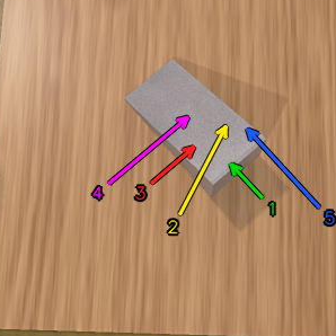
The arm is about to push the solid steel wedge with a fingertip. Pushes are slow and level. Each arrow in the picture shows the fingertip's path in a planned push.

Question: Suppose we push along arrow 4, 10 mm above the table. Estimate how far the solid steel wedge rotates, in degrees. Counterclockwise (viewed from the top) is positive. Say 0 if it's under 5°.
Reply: -27
